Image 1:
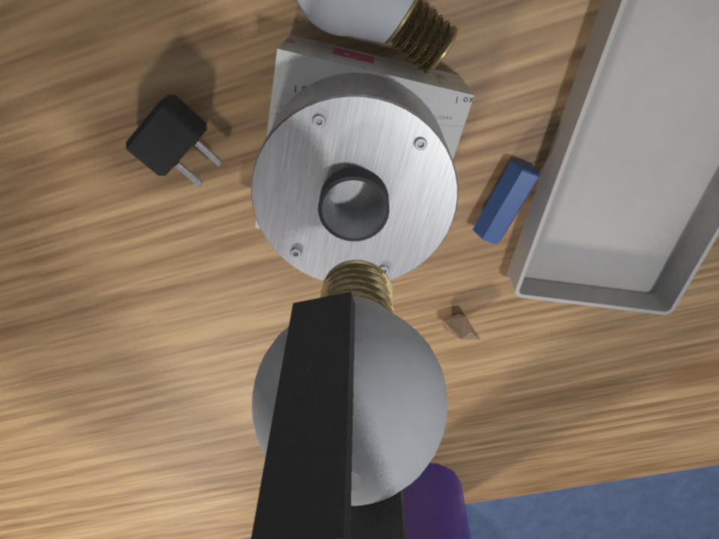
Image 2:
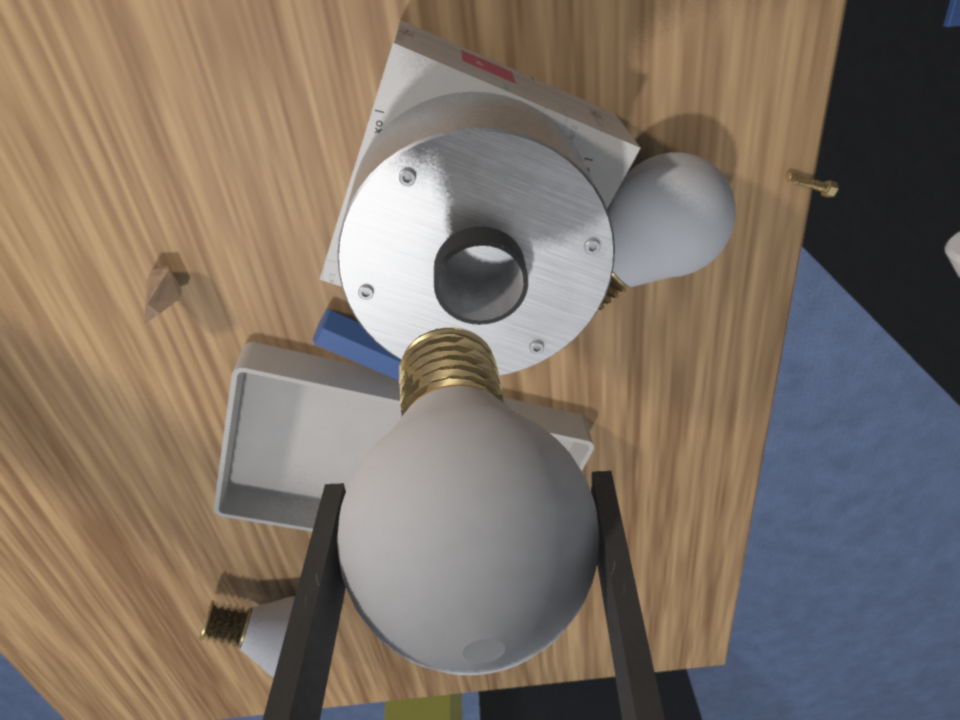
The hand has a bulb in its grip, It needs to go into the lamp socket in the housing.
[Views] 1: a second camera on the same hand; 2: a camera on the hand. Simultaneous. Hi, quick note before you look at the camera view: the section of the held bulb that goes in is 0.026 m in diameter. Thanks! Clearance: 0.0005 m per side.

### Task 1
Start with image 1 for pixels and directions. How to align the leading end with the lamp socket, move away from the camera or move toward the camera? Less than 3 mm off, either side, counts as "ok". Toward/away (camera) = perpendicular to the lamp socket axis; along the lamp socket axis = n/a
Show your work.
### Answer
Image 1: leading end at [357, 289], lamp socket at [353, 210]
Image 2: leading end at [447, 365], lamp socket at [481, 284]
Let g be the gap along the axis, d the offset away from image 1's camera, and s the offset to the right in image 1
s ≈ 2.8 mm
In image 1 it looks 28.3 mm out along the axis: 0.44 g + 0.9 d - 0.01 s = 28.3
In image 2 it looks 20.4 mm out along the axis: 0.49 g - 0.27 d + 0.83 s = 20.4
Solving: g = 42.7 mm, d = 10.6 mm
Answer: Toward
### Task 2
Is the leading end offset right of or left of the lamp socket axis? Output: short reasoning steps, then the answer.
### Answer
Leading end at [357, 289], lamp socket at [353, 210]
Gap along the axis ≈ 42.8 mm
Pushed straight in, it lands at [359, 233]
Its miss has a component of 6.5 px right
Scale that way ≈ 2.33 px/mm
Offset = 6.5 / 2.33 = 2.8 mm
Answer: Right
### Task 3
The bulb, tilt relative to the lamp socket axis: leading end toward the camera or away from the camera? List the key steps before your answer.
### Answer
If it were straight, the bulb would be seen about 35° from end-on
It's seen about 31° from end-on
Its tail end leans 35 - 31 = 4° toward the camera, so its leading end points away from the camera
Answer: Away
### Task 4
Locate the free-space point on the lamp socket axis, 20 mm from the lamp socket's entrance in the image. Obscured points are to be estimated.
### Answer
[352, 232]
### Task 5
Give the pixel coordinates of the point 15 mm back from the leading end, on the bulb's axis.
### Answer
[355, 312]
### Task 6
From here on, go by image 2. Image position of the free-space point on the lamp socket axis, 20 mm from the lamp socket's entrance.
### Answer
[484, 317]
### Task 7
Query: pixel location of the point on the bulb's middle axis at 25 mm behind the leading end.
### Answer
[455, 427]
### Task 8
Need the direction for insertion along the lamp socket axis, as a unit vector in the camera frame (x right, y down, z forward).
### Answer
[-0.05, -0.58, 0.81]
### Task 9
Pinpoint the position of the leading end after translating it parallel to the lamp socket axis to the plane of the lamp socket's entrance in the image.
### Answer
[446, 286]
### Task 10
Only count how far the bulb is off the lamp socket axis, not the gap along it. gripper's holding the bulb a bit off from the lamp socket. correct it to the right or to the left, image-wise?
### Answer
to the right
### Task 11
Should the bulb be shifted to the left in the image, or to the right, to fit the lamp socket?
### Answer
It should be shifted to the right.
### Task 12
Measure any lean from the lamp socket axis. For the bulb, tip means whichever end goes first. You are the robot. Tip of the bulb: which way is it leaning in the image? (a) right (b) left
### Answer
b
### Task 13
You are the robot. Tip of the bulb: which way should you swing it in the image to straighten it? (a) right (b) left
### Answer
a
